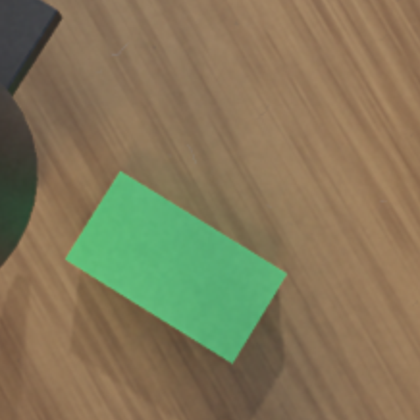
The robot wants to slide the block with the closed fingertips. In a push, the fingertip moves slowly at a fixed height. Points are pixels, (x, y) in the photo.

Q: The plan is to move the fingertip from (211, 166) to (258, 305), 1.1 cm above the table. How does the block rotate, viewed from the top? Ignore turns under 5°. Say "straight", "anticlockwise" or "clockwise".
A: clockwise

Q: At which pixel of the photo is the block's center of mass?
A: (177, 266)

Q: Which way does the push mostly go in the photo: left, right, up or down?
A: down
